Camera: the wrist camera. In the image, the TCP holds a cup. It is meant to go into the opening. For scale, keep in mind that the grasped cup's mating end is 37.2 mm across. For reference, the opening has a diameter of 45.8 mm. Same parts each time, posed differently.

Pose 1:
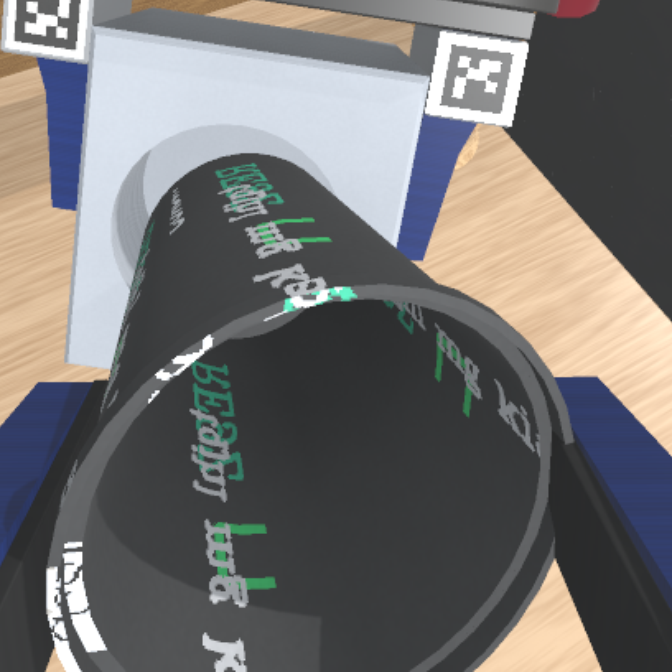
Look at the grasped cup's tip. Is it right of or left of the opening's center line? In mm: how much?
Right, 3.6 mm
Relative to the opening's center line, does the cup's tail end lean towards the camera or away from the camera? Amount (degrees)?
Towards, 5 deg
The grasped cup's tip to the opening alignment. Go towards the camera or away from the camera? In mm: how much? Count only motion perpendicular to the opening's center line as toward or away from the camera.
Away, 1.1 mm
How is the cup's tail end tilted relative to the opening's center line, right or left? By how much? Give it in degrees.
Right, 14 deg

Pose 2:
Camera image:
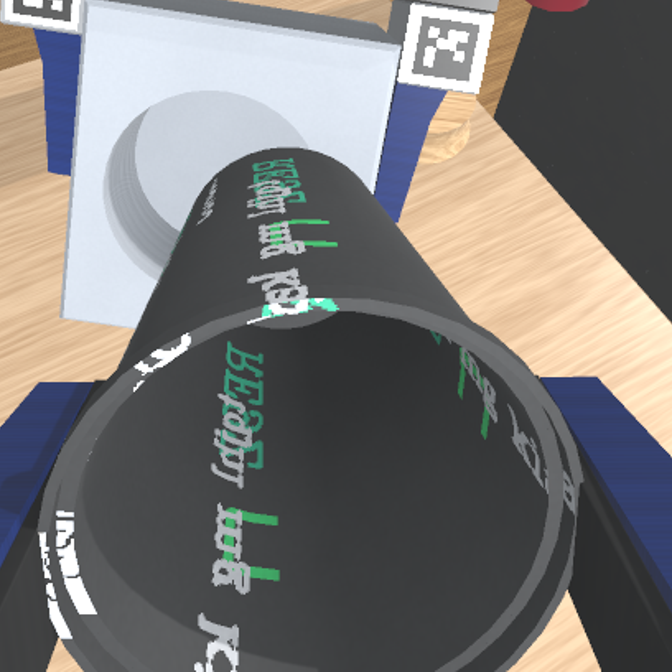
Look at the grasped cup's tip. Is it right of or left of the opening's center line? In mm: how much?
Right, 15.9 mm
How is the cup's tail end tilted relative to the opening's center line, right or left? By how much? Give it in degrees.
Right, 5 deg
